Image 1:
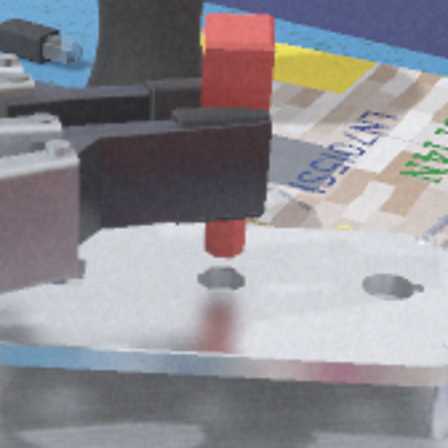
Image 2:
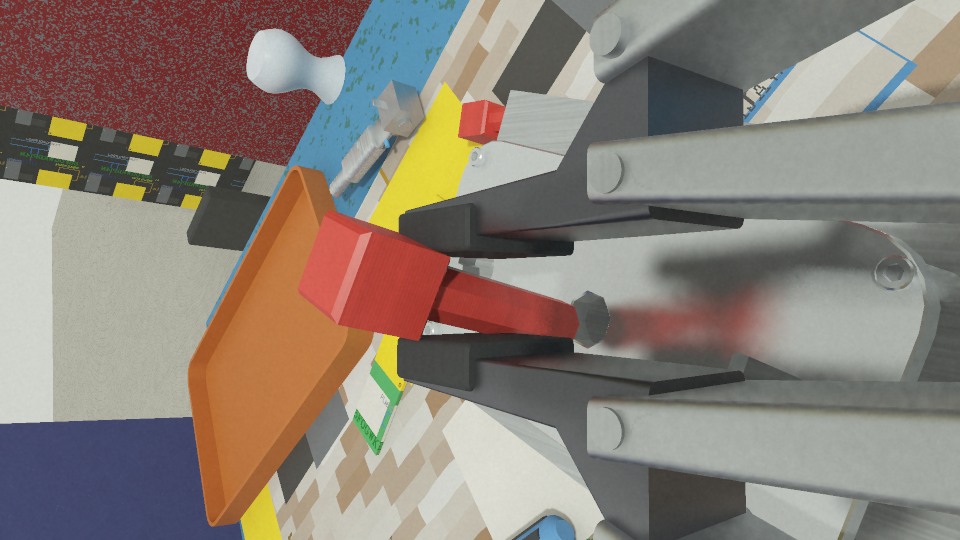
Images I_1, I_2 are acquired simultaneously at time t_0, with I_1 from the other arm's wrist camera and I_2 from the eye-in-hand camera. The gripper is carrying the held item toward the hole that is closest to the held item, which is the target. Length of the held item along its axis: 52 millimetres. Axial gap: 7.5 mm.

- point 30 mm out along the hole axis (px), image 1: [230, 155]
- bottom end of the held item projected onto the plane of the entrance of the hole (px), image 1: [221, 275]
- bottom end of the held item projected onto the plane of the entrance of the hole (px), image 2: [585, 327]
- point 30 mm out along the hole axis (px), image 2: [473, 309]
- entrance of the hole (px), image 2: [587, 319]
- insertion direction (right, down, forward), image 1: [-0.01, 0.81, 0.59]
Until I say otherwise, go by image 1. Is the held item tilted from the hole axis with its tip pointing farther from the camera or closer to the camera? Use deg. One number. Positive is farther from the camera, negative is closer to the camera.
7
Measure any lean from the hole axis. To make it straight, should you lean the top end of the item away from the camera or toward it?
away
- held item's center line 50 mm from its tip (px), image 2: [338, 265]
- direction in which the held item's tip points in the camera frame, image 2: [0.72, 0.23, 0.65]
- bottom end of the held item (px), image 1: [223, 245]
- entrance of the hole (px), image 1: [221, 278]
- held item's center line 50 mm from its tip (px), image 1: [239, 37]
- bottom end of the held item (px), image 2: [559, 325]
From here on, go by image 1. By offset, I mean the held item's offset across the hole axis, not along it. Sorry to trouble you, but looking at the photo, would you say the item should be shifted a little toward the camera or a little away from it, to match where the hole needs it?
toward
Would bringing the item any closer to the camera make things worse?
No
